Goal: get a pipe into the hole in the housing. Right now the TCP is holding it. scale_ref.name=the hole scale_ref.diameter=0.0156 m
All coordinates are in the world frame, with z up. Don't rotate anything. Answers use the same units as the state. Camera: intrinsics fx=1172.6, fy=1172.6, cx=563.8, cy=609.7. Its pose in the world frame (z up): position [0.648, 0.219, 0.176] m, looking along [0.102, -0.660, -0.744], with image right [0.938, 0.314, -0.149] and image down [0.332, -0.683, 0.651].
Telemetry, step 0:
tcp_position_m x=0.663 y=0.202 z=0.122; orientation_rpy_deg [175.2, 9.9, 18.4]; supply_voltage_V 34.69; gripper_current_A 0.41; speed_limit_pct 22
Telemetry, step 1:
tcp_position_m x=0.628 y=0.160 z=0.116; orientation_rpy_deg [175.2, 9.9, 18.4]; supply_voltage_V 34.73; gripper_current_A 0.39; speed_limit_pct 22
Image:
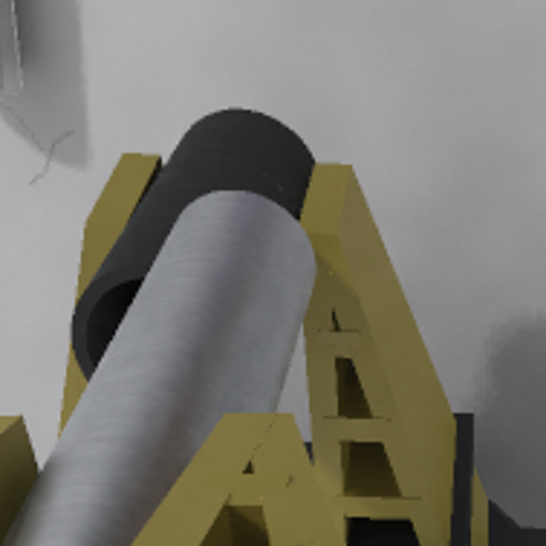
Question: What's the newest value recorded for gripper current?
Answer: 0.39 A
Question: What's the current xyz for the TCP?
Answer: x=0.628 y=0.160 z=0.116
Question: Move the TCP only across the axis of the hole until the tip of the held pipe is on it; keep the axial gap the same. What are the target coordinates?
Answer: x=0.623 y=0.148 z=0.118
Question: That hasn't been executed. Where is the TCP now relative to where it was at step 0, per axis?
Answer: x=-0.035 y=-0.042 z=-0.006
